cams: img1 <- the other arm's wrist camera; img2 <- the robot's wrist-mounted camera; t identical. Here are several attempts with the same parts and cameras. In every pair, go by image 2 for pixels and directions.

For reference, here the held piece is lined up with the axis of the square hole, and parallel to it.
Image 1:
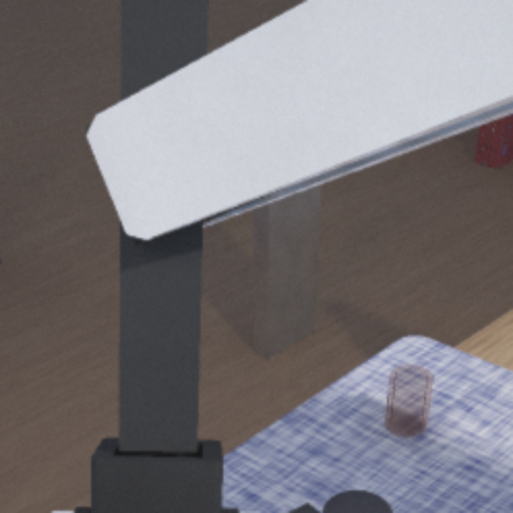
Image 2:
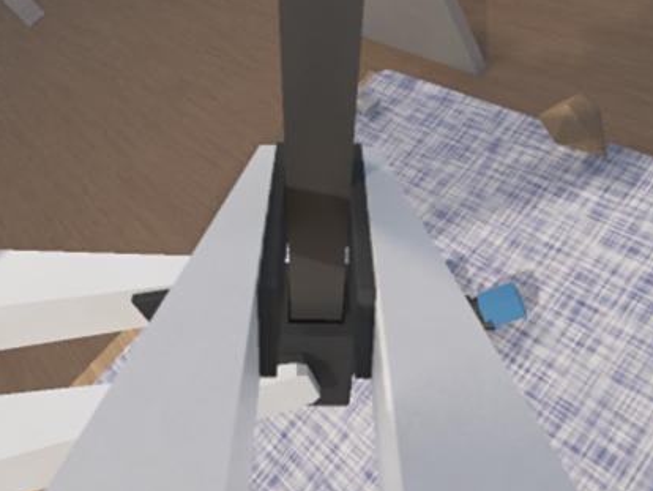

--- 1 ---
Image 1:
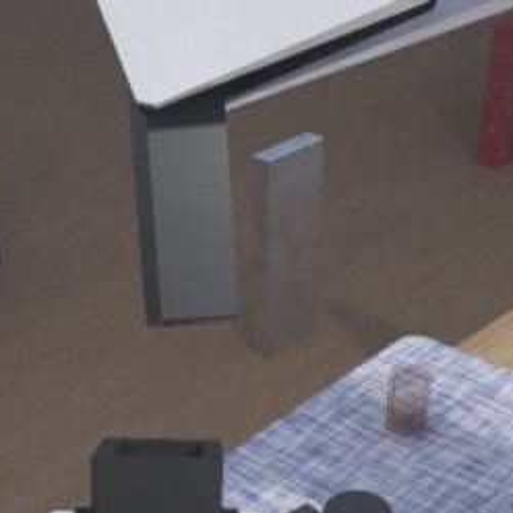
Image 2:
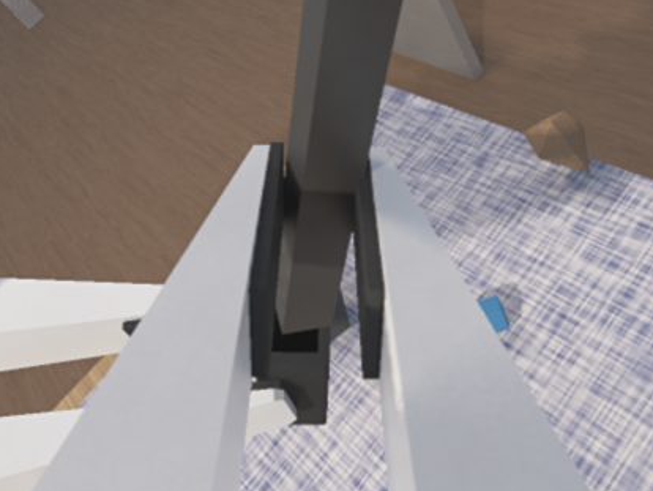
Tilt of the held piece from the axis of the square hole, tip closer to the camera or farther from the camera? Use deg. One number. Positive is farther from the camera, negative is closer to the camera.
-5
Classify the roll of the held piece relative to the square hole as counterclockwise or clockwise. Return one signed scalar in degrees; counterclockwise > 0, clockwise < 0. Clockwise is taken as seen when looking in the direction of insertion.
15
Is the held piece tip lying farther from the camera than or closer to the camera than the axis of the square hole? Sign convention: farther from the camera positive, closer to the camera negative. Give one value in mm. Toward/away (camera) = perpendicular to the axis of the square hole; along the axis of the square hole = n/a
-3.8
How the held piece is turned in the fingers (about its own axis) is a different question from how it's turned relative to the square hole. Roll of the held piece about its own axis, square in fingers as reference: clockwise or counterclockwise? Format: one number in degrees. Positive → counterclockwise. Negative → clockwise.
15
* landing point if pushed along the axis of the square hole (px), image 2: (301, 344)
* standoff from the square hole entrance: 16.1 mm

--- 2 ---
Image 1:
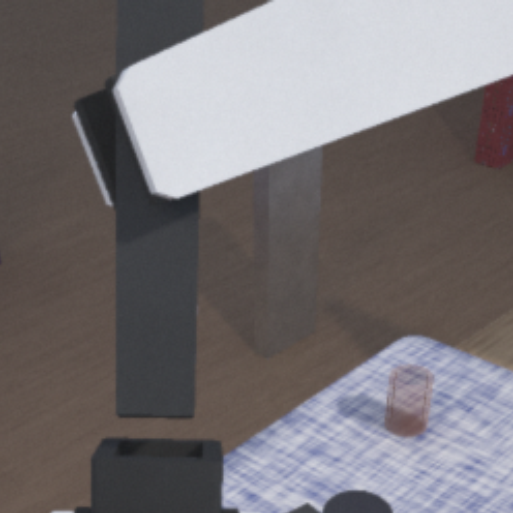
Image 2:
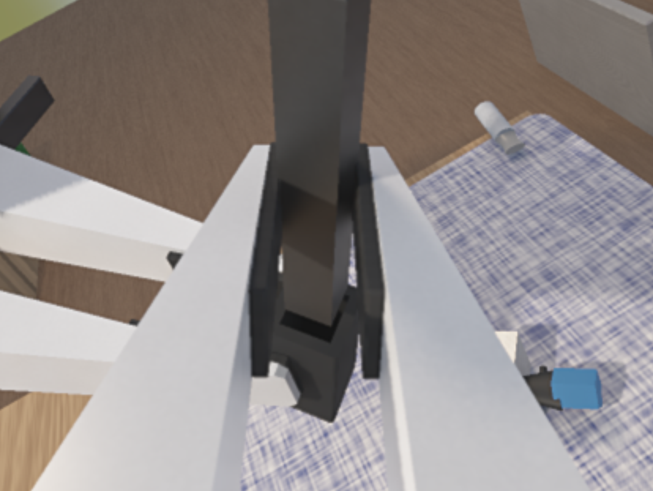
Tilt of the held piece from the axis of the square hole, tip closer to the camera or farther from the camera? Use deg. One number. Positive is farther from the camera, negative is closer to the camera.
0
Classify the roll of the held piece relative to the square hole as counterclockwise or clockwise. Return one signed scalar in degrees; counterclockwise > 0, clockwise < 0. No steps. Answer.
0
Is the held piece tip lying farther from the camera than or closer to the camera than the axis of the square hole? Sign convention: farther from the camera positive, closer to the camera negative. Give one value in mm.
0.4
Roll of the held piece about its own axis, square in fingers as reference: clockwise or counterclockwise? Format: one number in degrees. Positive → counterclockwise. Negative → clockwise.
-21
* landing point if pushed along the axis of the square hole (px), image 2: (316, 308)
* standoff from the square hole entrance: 4.6 mm
